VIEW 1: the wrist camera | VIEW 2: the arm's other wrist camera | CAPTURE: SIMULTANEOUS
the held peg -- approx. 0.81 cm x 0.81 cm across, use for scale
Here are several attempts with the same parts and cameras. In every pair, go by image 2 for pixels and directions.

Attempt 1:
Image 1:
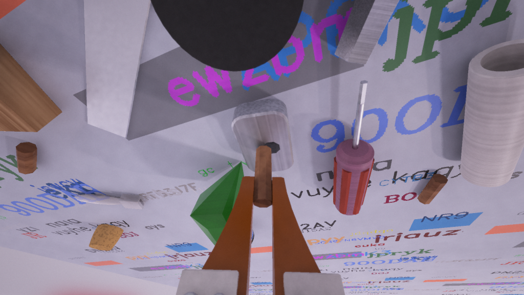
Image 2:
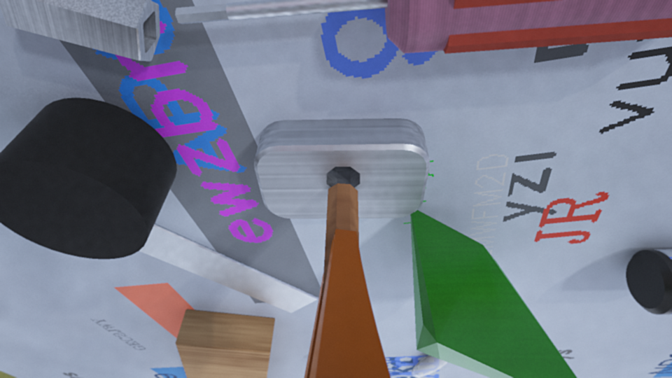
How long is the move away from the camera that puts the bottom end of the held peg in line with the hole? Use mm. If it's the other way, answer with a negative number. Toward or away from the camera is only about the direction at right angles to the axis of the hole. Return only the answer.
-4.2
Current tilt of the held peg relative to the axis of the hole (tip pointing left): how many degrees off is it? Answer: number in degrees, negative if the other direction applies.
0.0
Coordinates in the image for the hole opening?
(343, 179)
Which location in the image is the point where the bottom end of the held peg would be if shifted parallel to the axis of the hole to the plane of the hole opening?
(342, 189)

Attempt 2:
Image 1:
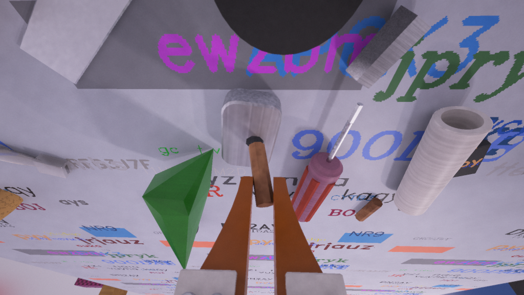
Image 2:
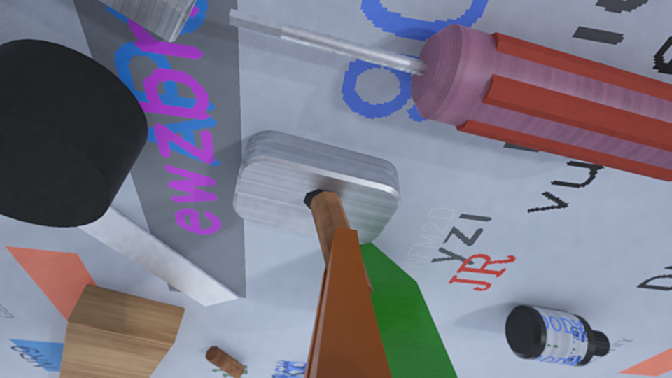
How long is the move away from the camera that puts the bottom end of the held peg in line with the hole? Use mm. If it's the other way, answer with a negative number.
0.8
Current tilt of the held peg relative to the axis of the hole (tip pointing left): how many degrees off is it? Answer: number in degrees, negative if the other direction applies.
13.6
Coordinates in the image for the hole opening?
(320, 200)
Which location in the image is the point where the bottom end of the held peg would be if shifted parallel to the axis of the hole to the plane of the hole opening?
(325, 199)

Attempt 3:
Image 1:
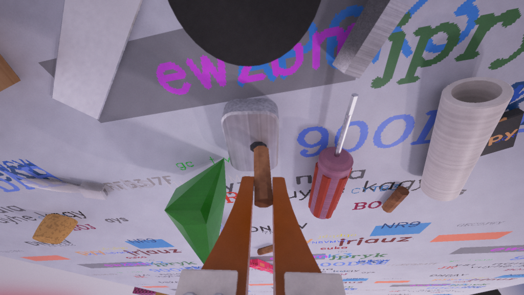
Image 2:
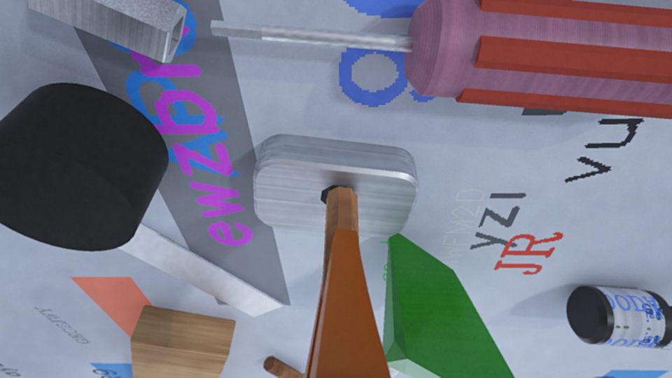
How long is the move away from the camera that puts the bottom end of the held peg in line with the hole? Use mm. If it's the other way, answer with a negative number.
1.3
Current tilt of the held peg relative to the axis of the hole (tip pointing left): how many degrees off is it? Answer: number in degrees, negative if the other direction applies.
0.2
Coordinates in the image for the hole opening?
(337, 197)
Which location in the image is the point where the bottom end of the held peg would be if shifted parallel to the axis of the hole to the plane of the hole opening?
(341, 194)

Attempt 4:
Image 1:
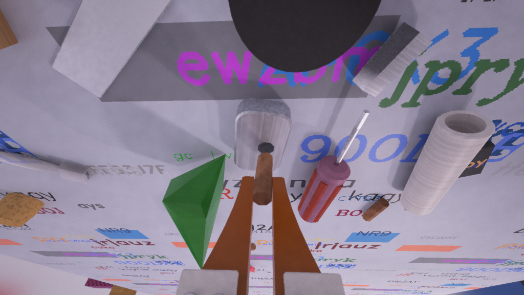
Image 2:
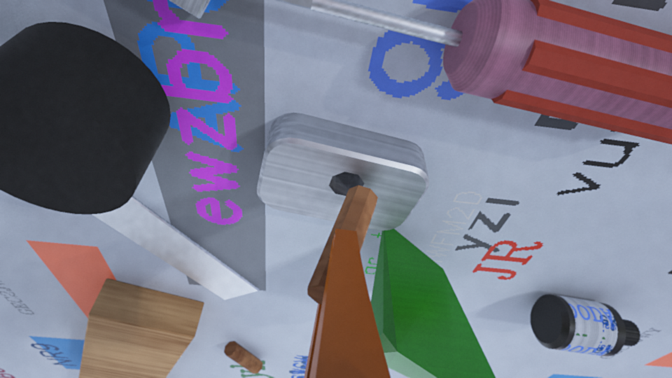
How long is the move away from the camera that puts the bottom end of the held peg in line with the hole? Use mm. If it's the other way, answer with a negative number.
-1.2
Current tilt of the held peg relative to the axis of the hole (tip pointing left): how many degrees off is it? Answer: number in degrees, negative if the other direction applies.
-16.8
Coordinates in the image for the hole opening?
(346, 184)
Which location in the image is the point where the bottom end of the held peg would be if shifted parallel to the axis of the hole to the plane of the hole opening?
(362, 187)
